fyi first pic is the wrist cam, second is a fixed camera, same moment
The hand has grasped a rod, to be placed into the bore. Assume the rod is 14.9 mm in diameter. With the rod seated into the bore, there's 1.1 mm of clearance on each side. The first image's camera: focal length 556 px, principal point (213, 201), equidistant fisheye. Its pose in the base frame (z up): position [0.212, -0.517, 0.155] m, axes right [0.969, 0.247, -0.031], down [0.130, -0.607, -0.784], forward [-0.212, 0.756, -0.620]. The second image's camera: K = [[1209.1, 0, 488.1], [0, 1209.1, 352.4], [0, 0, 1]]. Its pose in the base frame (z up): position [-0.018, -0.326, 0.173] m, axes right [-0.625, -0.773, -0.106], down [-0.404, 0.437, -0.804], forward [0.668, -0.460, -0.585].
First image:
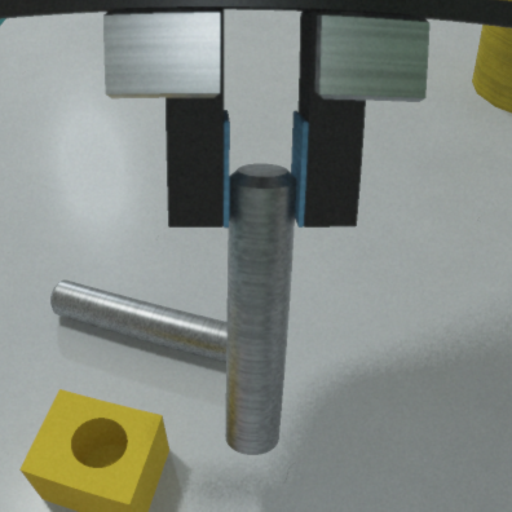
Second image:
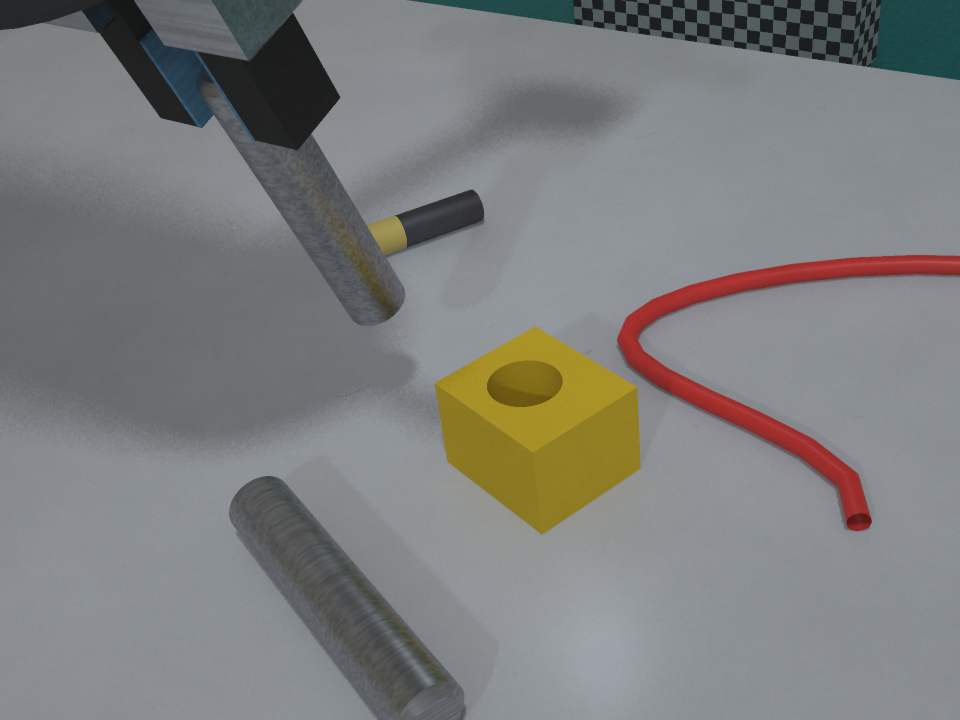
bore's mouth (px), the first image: (99, 442)
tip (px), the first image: (251, 441)
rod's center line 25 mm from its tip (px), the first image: (255, 371)
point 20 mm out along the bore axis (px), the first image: (84, 408)
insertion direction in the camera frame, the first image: [0.03, 0.78, 0.62]
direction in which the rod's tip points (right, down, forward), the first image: [0.00, 0.95, 0.32]
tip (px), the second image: (380, 306)
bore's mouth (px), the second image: (524, 383)
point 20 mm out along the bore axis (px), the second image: (516, 310)
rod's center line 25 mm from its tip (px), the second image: (337, 239)
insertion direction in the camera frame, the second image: [0.11, 0.80, 0.59]
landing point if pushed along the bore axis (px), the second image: (383, 324)
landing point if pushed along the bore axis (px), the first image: (251, 450)
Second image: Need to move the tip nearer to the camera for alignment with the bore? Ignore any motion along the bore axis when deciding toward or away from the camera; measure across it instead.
yes
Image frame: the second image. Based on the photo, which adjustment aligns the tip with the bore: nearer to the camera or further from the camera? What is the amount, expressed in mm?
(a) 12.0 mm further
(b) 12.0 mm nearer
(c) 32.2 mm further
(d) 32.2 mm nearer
d
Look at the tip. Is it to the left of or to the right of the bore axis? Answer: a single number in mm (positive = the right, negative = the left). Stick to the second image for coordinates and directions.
-30.8
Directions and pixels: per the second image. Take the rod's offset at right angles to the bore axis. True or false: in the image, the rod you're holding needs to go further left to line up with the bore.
False
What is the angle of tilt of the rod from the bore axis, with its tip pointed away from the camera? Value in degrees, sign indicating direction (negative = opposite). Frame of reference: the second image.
14
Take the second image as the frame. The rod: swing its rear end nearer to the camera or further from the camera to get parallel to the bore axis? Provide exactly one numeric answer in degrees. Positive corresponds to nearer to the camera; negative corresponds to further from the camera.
-14
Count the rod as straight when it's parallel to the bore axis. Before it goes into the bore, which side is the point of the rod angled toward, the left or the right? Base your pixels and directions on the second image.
It's angled toward the right.
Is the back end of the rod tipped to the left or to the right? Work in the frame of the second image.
left
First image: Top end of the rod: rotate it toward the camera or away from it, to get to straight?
Toward
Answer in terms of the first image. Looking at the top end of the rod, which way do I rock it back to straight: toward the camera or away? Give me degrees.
Toward the camera, 19°
